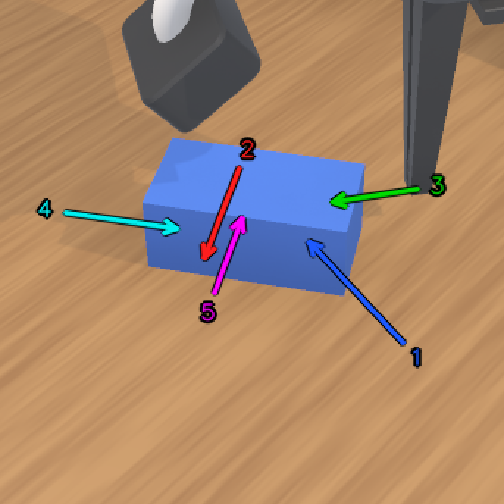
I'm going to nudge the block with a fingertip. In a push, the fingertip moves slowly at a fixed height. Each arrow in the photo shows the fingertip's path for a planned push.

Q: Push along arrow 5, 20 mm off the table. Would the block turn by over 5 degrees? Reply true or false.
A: true
